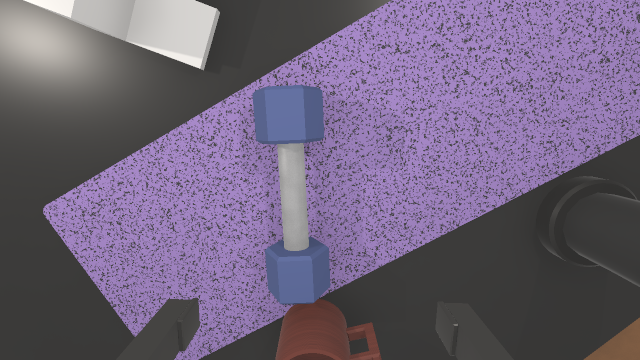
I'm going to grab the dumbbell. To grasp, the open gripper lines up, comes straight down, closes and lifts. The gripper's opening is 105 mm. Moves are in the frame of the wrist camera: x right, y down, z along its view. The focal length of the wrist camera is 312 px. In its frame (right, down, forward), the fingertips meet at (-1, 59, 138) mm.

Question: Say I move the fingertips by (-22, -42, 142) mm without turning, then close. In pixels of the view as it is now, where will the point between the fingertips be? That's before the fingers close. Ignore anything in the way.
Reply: (294, 198)

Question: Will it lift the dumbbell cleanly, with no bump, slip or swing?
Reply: No

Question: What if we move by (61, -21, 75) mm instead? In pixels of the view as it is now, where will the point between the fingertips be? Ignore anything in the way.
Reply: (408, 235)

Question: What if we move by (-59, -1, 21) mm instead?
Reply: (201, 294)

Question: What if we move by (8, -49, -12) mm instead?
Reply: (338, 204)
